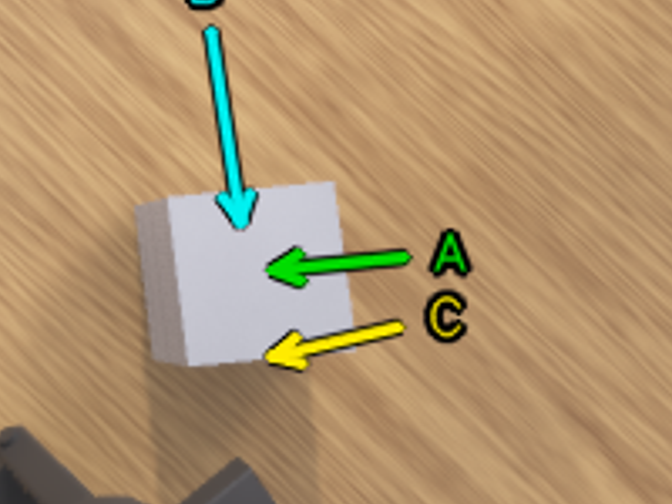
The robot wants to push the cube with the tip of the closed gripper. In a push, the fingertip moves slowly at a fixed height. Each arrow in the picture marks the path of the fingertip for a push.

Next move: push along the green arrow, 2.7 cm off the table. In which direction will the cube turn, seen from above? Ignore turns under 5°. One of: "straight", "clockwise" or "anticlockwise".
straight
